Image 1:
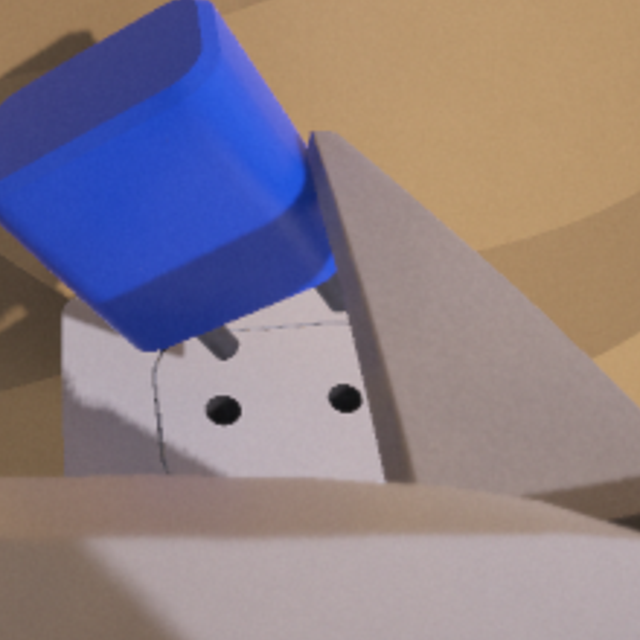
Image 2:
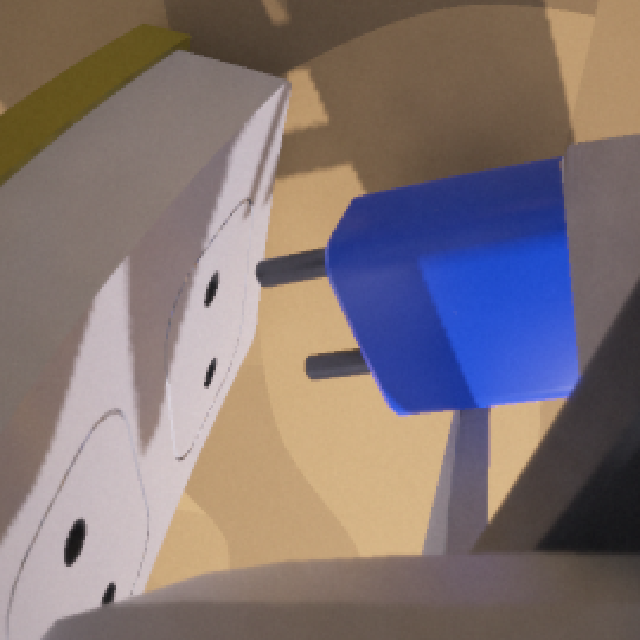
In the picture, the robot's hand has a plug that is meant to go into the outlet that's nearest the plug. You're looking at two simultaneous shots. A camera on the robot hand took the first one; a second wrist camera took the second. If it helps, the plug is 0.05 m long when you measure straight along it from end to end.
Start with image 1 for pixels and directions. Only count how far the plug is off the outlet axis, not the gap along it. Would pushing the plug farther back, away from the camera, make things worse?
Yes
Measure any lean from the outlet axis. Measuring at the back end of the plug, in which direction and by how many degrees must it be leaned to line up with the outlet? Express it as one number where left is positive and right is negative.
-31°
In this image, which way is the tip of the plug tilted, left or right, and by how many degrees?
Right, 31 degrees
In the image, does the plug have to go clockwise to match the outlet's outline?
No.
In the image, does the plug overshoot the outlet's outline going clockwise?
Yes.
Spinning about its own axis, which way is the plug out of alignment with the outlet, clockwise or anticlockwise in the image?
It's out clockwise.
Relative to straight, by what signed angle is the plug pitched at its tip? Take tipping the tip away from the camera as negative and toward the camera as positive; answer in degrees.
-12°
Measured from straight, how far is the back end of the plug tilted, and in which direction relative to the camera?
12°, toward the camera
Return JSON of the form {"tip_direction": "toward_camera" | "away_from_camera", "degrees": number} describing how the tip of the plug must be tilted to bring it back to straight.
{"tip_direction": "toward_camera", "degrees": 12}
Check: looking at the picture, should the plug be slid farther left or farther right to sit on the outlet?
Farther right
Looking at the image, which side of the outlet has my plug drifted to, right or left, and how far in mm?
Left, 2.6 mm
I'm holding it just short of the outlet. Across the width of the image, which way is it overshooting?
To the left.
